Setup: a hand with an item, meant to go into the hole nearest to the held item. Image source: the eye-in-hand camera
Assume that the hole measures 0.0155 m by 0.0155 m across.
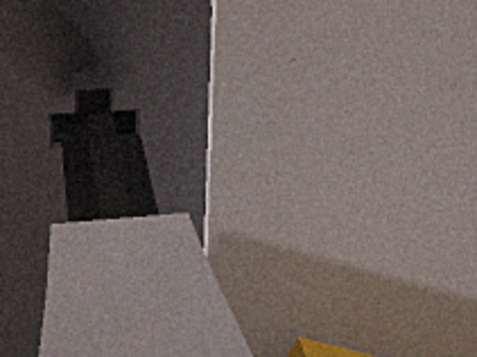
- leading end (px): (101, 147)
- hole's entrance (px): (95, 128)
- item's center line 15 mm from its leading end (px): (109, 201)
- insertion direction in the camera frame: [-0.07, -0.39, 0.92]
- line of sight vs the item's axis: 34 degrees
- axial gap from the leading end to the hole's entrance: 11.7 mm
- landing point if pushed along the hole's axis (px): (95, 112)

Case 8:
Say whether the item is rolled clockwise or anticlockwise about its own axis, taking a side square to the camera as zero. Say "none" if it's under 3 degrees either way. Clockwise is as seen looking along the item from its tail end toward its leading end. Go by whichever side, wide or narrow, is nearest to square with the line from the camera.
clockwise

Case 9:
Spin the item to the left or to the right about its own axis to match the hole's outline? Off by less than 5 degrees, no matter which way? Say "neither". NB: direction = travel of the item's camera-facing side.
neither

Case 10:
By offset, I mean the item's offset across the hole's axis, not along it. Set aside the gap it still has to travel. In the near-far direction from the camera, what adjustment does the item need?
Move it farther from the camera.

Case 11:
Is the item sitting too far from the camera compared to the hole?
No
